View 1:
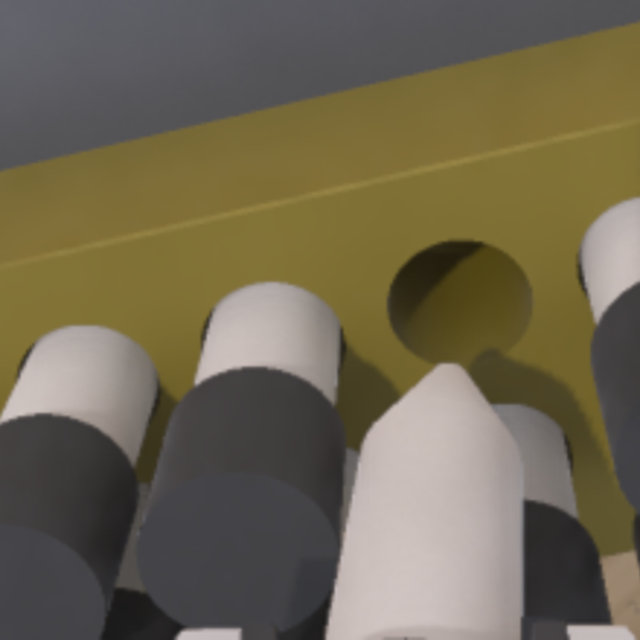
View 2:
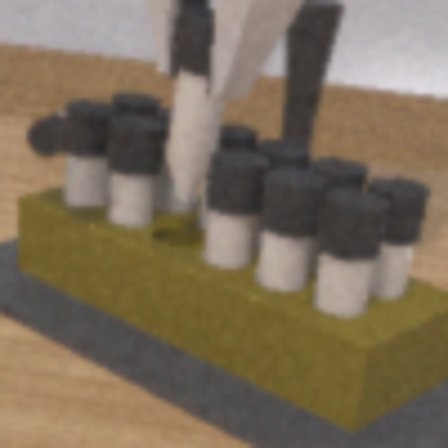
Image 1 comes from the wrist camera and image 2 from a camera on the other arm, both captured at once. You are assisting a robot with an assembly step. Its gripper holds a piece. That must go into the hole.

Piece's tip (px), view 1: (449, 378)
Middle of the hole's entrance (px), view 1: (460, 305)
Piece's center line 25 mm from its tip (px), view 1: (428, 590)
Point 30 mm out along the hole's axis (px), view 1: (476, 519)
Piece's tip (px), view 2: (184, 198)
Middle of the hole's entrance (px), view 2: (177, 236)
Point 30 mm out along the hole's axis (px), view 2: (187, 134)
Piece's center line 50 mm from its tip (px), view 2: (212, 20)
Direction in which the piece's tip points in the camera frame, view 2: [-0.15, 0.83, 0.54]
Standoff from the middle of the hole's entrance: 12 mm
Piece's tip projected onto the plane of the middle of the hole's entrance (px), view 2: (180, 238)
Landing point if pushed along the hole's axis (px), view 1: (445, 304)
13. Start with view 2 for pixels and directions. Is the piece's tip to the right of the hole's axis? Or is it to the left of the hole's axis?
Right
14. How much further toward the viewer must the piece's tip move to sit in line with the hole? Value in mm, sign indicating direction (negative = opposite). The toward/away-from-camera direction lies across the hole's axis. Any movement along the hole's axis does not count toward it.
-1
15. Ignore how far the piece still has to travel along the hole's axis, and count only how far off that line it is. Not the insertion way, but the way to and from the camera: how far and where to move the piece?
1 mm farther from the camera
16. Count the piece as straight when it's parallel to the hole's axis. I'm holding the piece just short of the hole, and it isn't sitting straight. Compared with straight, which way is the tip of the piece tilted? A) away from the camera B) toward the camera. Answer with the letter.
A
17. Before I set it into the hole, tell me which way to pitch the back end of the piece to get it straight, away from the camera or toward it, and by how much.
Away from the camera by 4.1°
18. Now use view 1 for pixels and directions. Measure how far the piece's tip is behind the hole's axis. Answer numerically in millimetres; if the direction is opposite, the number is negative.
0
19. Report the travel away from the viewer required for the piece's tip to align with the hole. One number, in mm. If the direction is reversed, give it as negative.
0
